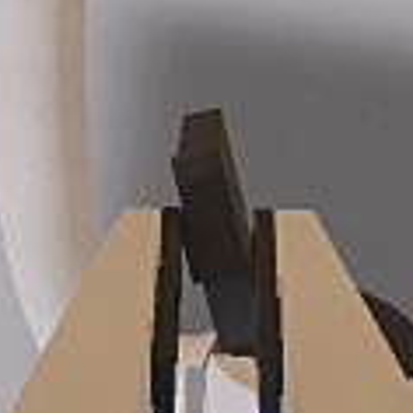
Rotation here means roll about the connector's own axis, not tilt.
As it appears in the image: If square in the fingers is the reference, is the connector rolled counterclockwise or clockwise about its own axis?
counterclockwise
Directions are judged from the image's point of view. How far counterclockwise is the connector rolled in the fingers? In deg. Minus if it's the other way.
13
